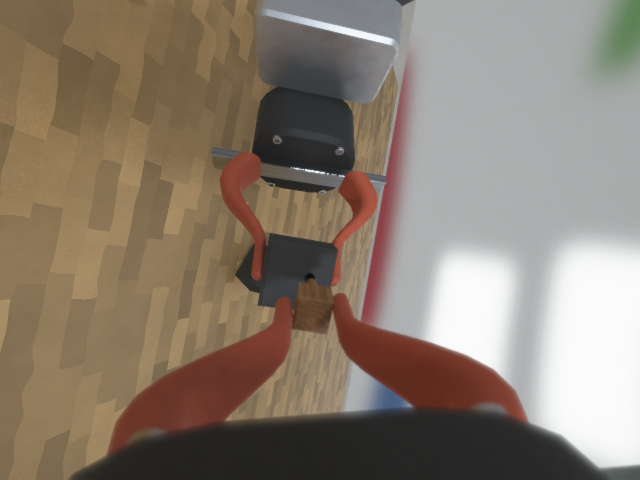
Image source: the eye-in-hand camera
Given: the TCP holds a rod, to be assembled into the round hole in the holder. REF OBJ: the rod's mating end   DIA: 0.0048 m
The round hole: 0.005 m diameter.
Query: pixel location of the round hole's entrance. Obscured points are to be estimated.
[309, 278]
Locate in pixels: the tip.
[311, 283]
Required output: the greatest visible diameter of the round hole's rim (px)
11
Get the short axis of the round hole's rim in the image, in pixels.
10
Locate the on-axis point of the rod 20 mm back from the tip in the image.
[312, 303]
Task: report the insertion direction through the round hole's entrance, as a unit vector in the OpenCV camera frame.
[-0.12, -0.22, 0.97]
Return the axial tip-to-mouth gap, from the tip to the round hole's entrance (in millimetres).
7.3
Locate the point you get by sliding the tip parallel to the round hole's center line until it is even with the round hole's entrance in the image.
[309, 278]
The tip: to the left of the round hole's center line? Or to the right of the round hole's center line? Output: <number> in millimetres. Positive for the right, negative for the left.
0.0
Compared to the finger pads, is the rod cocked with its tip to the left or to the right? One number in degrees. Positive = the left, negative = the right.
-0.5
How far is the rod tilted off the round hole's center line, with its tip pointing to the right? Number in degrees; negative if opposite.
5.5
